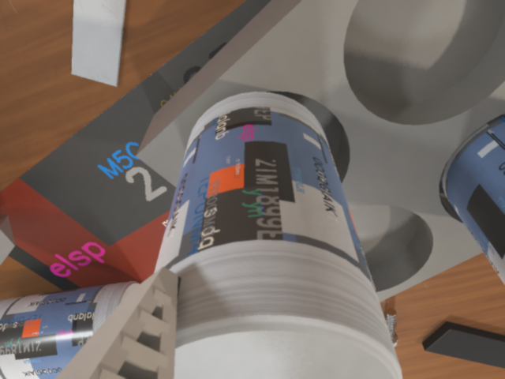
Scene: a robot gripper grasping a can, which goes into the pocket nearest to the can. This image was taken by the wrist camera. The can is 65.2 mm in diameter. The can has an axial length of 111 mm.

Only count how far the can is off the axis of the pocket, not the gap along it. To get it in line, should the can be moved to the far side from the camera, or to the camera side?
To the far side from the camera, 5.6 mm.
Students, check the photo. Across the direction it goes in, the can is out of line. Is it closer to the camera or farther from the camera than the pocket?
Closer
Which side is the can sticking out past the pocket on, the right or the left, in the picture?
left
